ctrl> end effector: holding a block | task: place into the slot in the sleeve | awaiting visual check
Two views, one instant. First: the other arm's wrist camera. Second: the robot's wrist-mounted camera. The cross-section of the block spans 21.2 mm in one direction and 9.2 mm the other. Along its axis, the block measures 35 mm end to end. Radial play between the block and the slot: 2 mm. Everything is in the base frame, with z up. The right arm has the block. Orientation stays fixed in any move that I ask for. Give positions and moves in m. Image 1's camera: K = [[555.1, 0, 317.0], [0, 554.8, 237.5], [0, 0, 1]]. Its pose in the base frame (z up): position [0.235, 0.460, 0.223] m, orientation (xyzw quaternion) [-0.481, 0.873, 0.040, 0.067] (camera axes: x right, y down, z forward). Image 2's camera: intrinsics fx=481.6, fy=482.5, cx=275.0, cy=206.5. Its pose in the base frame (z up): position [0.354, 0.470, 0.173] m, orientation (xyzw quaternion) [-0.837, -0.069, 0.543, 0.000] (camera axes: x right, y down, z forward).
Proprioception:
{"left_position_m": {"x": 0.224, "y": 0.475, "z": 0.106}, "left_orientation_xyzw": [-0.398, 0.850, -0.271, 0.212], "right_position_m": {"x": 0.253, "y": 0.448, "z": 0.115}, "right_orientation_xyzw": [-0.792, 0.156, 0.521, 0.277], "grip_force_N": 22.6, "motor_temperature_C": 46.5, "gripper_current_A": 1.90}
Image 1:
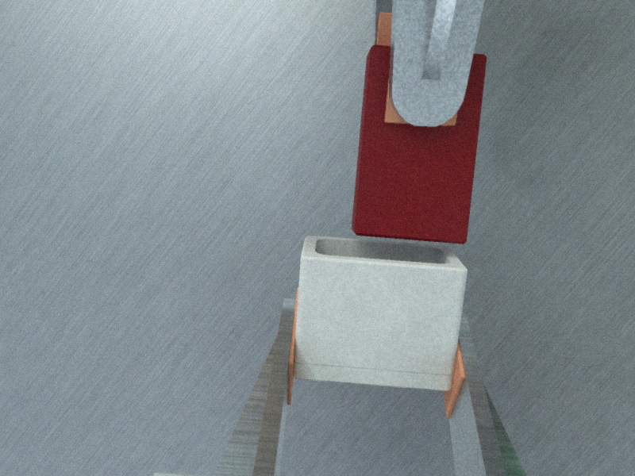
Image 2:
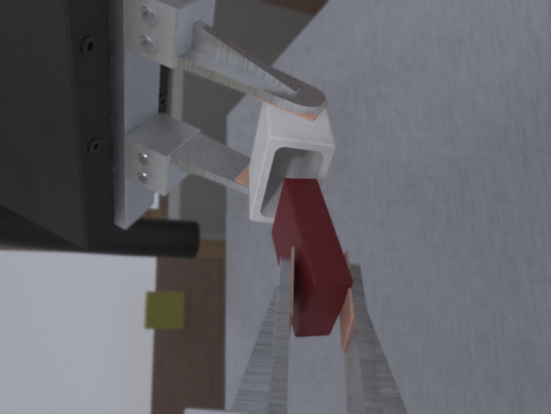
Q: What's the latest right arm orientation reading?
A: [-0.792, 0.156, 0.521, 0.277]
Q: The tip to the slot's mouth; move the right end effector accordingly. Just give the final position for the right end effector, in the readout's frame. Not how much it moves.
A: {"x": 0.254, "y": 0.454, "z": 0.117}
